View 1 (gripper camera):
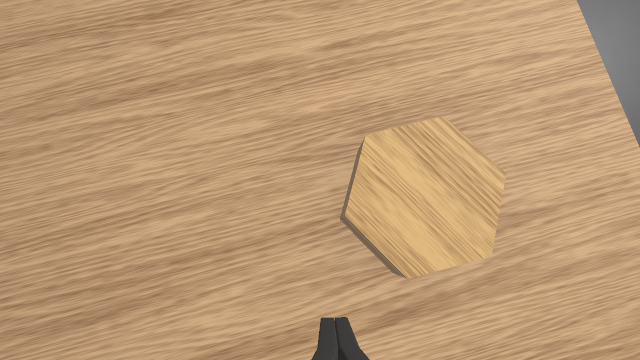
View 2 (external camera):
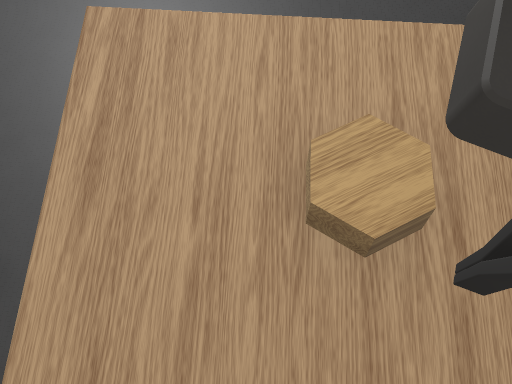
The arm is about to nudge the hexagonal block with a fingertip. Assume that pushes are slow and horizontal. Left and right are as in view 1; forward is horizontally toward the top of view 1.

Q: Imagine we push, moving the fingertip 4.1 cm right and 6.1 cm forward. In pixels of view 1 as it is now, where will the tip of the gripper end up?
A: (413, 211)

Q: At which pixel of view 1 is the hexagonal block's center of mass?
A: (417, 197)

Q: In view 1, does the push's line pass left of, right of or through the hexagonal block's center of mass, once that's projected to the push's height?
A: Through it

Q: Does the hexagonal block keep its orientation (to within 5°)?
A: Yes

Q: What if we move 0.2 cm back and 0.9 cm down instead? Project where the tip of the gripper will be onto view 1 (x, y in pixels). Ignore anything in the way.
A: (333, 336)
